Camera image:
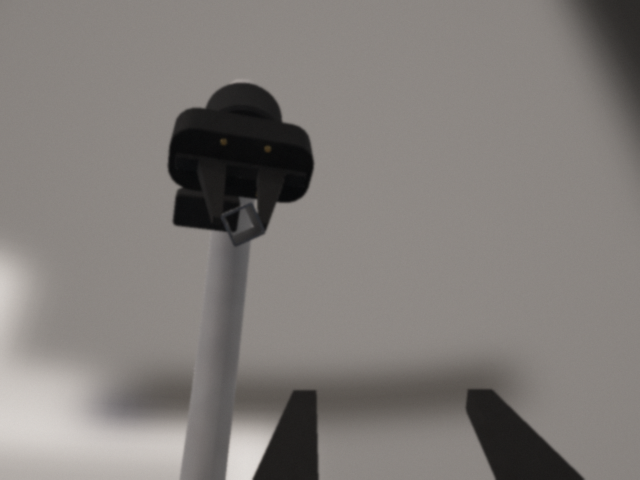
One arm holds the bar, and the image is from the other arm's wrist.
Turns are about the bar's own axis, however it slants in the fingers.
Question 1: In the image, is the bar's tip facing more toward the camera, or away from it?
toward

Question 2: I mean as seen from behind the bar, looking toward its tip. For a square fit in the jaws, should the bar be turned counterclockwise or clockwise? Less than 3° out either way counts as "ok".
counterclockwise

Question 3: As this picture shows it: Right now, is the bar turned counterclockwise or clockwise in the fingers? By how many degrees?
31.5° counterclockwise
